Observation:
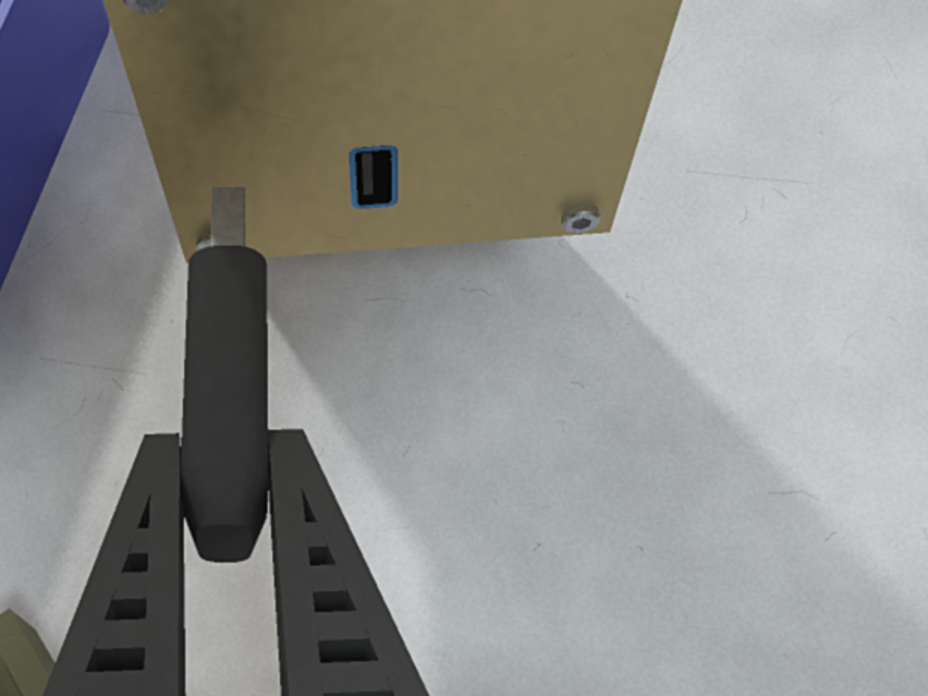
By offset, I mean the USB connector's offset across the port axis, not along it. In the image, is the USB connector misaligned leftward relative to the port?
Yes

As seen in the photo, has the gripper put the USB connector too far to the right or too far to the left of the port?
It has put it too far to the left.

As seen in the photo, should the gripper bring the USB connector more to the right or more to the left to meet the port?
It should bring it more to the right.

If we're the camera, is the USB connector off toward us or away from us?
toward us

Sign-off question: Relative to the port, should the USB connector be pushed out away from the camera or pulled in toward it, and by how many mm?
Out away from the camera, 7 mm

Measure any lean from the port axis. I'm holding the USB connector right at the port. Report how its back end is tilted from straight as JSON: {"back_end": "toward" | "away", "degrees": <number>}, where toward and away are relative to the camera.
{"back_end": "toward", "degrees": 7}

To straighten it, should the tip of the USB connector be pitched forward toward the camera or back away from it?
The tip should be pitched forward toward the camera.

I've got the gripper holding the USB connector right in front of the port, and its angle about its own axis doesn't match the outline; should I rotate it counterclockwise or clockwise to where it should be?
Rotate it 7° counterclockwise.

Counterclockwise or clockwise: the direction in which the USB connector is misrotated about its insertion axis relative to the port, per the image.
clockwise

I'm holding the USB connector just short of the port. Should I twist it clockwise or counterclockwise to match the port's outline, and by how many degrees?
Counterclockwise, 7 degrees.
